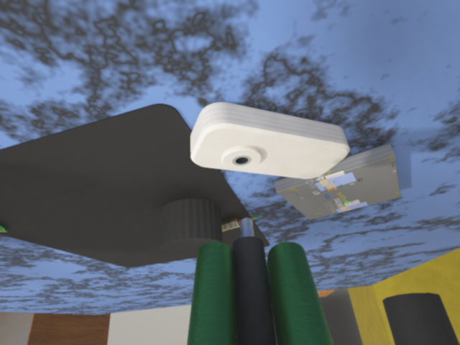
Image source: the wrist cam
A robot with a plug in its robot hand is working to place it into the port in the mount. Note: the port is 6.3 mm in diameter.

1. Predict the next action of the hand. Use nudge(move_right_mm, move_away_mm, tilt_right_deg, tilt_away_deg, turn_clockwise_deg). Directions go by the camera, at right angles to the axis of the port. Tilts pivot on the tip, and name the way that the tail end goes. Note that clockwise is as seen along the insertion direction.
nudge(1.5, 4.2, 2, 13, 0)
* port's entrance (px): (241, 160)
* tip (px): (246, 220)
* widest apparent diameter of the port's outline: 13 px
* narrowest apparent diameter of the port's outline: 7 px
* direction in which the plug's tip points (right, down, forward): [-0.03, -0.74, 0.67]
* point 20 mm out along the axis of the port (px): (246, 198)
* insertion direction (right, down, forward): [-0.08, -0.87, 0.48]
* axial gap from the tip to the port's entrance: 3.19 cm
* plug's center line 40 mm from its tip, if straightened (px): (259, 328)
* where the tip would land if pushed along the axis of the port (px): (238, 156)
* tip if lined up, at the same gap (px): (249, 223)
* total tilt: 13°
